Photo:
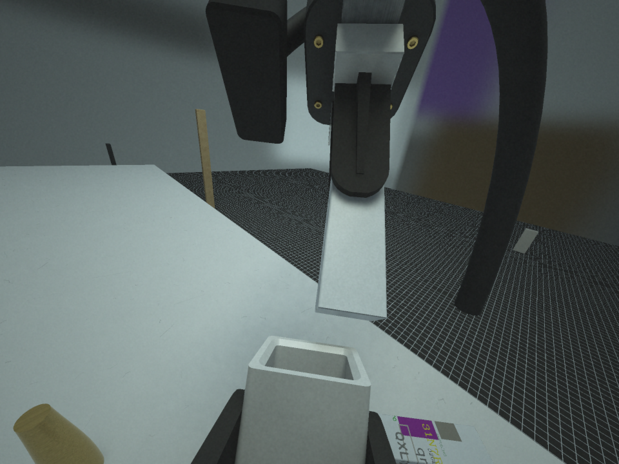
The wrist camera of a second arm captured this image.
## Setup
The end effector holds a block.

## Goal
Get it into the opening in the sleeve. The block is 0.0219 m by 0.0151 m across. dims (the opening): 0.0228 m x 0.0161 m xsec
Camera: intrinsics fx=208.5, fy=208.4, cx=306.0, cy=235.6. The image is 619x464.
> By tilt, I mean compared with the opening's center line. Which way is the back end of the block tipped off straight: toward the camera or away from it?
The back end is tipped away from the camera.
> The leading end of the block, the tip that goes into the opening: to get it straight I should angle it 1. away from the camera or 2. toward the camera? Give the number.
1
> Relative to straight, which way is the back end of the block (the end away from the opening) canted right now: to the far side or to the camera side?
Far side
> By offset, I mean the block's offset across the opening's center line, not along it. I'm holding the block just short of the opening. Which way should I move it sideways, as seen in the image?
Left.
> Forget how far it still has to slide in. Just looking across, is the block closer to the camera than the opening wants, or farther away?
farther away
